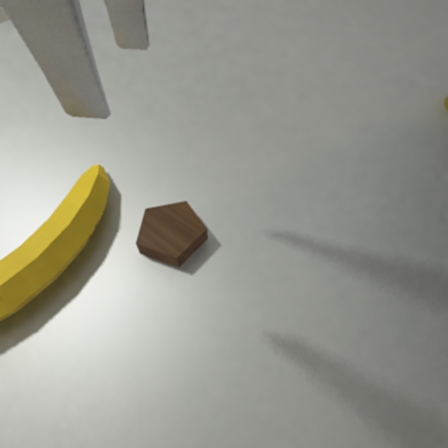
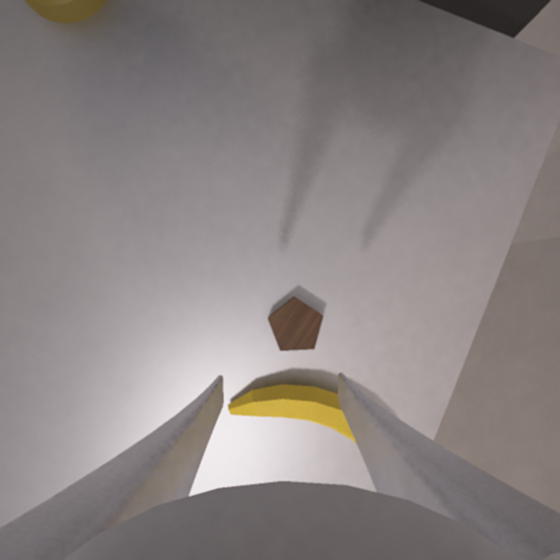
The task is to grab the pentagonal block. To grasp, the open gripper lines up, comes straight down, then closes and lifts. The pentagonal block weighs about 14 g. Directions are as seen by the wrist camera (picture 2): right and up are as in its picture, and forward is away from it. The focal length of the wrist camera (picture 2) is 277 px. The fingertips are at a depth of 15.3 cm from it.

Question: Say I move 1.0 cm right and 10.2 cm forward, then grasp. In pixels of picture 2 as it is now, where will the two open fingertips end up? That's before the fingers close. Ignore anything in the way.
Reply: (257, 345) and (326, 344)

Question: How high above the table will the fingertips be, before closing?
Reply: 0.9 cm

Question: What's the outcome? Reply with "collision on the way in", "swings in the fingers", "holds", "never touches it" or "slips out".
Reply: holds
